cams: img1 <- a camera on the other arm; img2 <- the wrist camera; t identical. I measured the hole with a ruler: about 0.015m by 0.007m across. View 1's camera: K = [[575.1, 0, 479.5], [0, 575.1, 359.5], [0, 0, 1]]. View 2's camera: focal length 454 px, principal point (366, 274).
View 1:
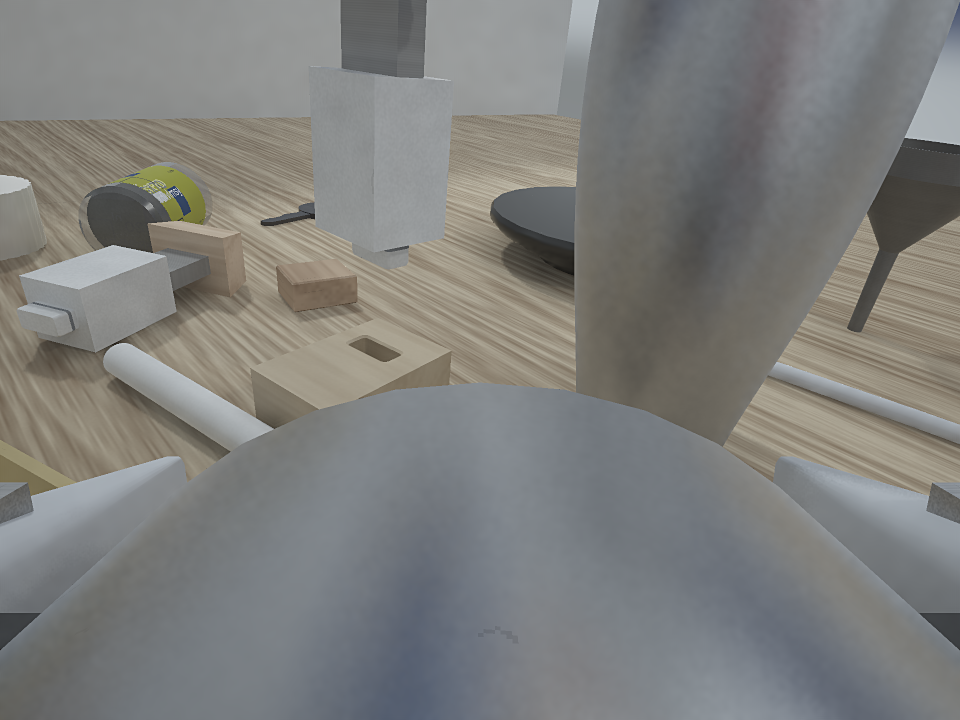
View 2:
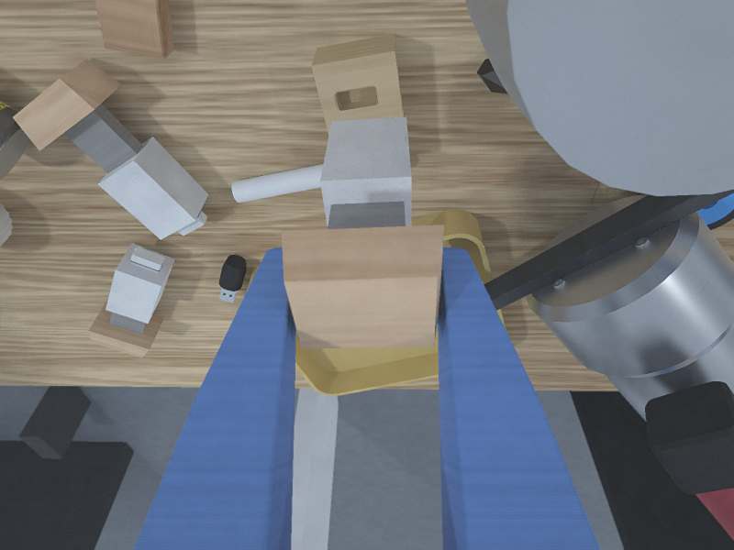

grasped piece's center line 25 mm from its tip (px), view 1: (380, 152)
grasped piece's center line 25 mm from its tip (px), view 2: (369, 181)
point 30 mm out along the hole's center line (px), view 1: (374, 243)
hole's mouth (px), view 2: (356, 99)
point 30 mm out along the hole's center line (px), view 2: (353, 137)
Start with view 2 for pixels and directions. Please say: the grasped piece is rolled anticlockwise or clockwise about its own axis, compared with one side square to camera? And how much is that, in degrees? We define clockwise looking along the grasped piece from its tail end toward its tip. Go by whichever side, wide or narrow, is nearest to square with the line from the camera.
6 deg anticlockwise
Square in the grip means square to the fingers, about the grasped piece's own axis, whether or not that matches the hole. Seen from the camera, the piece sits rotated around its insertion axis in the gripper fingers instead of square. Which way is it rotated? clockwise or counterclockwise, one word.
counterclockwise
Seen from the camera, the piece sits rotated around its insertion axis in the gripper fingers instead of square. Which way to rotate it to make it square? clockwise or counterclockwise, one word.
clockwise
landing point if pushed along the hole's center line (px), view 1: (379, 358)
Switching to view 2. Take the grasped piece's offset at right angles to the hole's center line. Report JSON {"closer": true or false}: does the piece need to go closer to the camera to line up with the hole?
{"closer": true}
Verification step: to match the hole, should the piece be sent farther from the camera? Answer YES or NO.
NO
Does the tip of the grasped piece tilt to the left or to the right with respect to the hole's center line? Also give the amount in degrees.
0 deg
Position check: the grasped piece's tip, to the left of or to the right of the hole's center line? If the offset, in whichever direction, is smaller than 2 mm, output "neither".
right
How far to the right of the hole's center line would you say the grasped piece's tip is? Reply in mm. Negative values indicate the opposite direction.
6.0
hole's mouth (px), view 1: (374, 347)
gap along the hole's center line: 28.0 mm
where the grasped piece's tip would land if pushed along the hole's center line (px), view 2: (372, 105)
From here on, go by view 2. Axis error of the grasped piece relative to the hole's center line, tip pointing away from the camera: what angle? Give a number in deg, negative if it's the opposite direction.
1
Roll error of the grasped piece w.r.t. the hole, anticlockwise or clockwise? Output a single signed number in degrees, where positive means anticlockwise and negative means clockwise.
-6
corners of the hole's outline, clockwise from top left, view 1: (346, 342), (365, 335), (402, 353), (384, 361)
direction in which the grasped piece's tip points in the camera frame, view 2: [0.03, -0.68, 0.73]
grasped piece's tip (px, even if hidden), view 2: (371, 141)
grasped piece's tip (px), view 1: (379, 259)
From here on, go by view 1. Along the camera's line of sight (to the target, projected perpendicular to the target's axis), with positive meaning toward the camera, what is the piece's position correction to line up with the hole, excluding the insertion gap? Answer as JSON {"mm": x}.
{"mm": -6.1}
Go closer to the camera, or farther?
Farther.
